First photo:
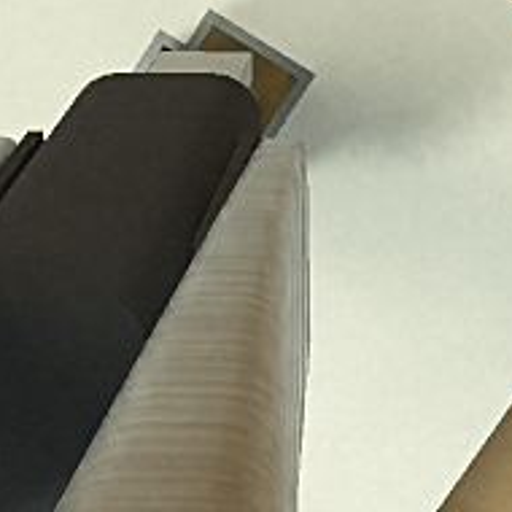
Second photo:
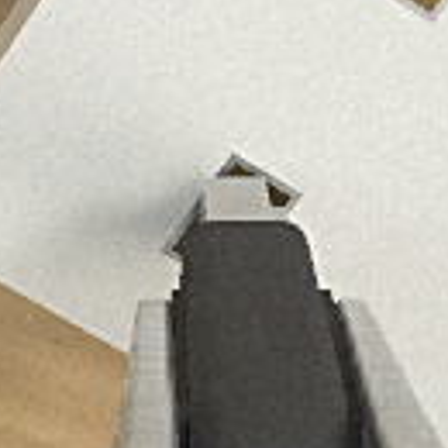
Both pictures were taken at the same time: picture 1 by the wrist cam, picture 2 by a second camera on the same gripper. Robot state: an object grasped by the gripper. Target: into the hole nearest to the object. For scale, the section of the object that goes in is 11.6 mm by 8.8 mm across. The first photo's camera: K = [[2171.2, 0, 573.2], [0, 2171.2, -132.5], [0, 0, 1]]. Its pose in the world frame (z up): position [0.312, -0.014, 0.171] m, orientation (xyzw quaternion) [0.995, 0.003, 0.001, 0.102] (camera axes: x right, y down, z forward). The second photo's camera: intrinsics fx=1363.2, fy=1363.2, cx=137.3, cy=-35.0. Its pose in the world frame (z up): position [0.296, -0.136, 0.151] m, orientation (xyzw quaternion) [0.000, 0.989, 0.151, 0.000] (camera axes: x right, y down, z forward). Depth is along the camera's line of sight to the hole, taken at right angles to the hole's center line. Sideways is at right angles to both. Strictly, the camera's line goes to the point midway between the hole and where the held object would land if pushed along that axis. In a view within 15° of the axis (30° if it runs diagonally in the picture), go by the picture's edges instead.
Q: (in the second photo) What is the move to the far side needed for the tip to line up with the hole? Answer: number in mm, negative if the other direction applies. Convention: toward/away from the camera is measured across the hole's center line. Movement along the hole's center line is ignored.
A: 0.2

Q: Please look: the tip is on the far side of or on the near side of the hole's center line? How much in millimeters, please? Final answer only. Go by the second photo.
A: Near side, 0.2 mm

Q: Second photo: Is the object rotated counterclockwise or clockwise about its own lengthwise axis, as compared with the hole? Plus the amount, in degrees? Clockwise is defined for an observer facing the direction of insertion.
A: Counterclockwise, 33.0°

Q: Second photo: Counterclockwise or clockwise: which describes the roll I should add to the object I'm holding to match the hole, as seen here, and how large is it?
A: Clockwise, 33.0°.
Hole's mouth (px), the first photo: x=212, y=119
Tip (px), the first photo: x=208, y=127
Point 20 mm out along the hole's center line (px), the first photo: x=161, y=217
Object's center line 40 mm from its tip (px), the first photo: x=89, y=360
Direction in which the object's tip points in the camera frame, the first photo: [0.00, -0.20, 0.98]
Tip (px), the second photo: x=232, y=226
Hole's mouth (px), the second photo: x=231, y=223
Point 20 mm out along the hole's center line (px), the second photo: x=245, y=324
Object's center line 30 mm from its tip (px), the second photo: x=255, y=393
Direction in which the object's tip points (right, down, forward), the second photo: [0.00, -0.30, 0.95]
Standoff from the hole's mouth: 1.1 mm
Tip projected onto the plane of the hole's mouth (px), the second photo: x=231, y=221
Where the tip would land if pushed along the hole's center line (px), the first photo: x=211, y=122
